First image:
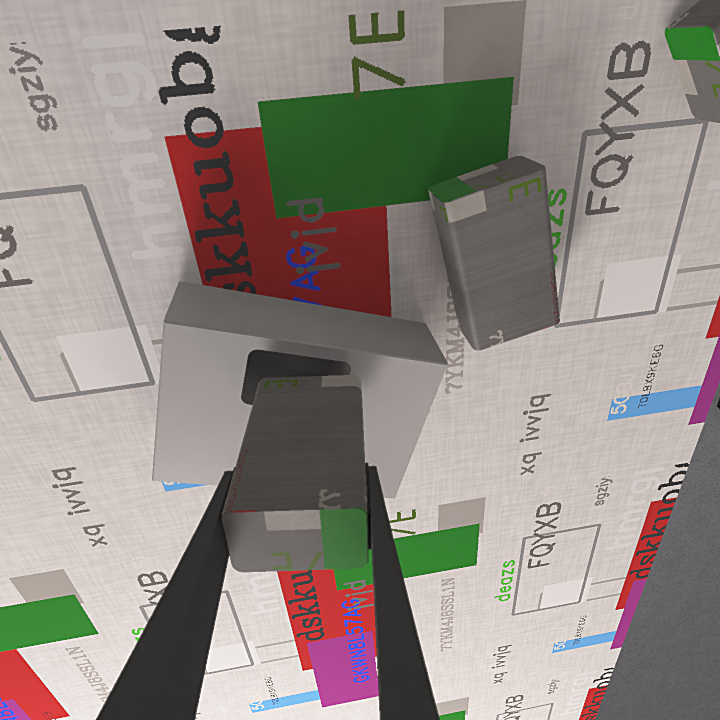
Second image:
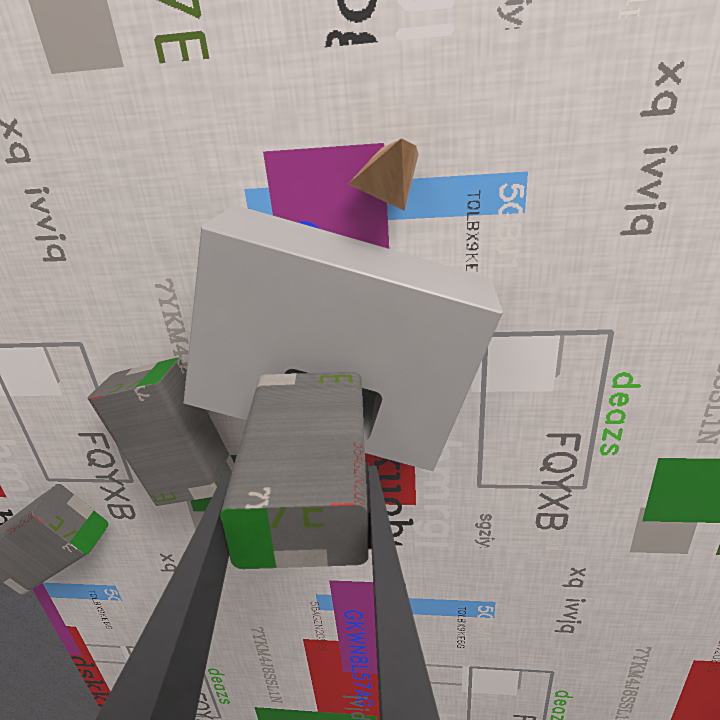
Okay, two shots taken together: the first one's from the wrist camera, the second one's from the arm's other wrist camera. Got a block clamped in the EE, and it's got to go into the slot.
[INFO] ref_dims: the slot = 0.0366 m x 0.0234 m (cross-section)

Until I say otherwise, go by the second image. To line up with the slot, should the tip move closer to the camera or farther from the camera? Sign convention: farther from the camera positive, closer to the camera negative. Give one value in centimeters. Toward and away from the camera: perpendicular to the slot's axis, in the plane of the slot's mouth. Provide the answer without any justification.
0.4

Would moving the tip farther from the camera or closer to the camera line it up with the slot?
farther

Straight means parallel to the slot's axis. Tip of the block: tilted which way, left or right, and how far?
7° to the left

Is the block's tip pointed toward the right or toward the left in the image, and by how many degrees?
Toward the left, 7°

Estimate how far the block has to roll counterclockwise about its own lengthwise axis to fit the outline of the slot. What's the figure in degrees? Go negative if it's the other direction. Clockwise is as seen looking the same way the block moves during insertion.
-16

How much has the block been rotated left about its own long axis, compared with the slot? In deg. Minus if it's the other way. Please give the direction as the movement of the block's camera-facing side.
16
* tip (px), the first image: (311, 402)
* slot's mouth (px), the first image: (296, 383)
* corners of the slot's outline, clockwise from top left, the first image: (249, 348), (353, 362), (338, 414), (239, 403)
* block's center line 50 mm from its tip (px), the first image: (300, 508)
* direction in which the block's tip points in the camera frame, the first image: [-0.02, -0.50, 0.86]
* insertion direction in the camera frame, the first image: [-0.15, -0.52, 0.84]
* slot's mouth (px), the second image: (328, 406)
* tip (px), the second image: (311, 399)
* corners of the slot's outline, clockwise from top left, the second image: (285, 366), (384, 393), (367, 443), (274, 417)
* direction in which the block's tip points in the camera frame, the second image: [-0.02, -0.50, 0.86]
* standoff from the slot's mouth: 0.5 cm
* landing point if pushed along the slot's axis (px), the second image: (314, 392)
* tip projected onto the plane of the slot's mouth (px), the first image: (310, 394)

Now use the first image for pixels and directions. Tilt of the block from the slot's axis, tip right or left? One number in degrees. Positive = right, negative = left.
7

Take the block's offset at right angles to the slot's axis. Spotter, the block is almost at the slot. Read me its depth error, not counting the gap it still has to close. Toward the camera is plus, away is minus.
-6 mm

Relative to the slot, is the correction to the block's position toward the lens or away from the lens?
Toward the lens
